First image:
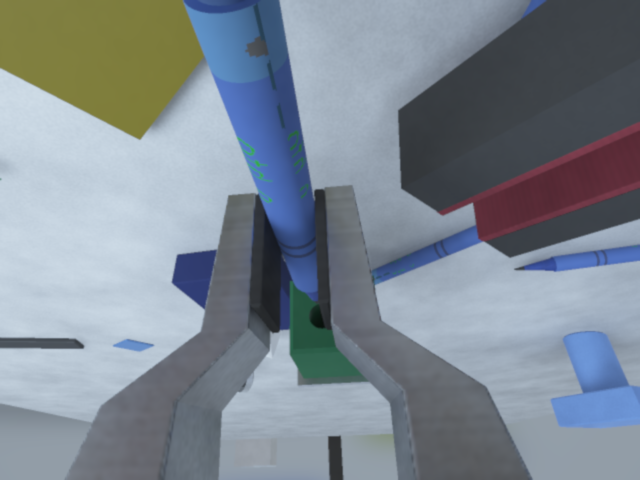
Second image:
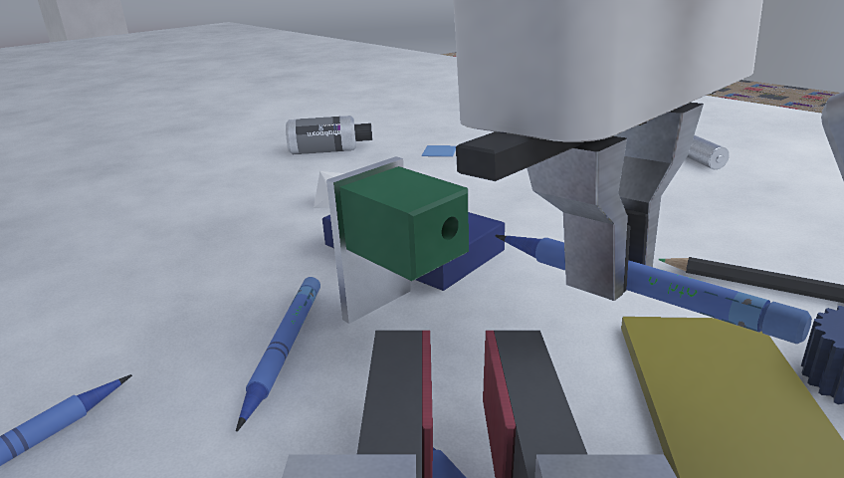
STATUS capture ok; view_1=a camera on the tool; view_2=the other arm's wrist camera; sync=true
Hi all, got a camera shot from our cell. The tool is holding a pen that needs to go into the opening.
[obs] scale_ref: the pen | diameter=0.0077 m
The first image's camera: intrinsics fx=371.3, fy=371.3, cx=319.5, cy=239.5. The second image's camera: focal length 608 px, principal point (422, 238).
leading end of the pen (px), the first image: (317, 302)
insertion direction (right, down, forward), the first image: [0.09, 0.52, 0.85]
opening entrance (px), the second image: (450, 228)
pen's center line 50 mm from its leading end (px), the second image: (646, 281)
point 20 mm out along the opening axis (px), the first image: (316, 289)
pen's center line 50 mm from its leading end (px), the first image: (286, 191)
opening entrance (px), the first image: (322, 315)

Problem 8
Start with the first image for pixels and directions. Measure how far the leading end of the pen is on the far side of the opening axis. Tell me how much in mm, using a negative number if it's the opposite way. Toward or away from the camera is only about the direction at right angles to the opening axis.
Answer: -4
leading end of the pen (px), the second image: (495, 235)
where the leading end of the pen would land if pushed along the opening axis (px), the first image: (323, 327)
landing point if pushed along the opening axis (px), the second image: (449, 218)

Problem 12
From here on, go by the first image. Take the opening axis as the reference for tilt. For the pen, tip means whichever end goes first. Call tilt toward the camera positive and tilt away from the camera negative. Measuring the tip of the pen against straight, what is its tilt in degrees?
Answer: -3.2°
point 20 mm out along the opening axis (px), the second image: (496, 245)
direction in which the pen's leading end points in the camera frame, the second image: [-0.69, -0.24, 0.68]

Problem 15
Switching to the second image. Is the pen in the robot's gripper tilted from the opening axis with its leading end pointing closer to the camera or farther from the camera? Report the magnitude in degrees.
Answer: farther, 1.7°

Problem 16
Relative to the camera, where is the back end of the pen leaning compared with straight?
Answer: Toward the camera
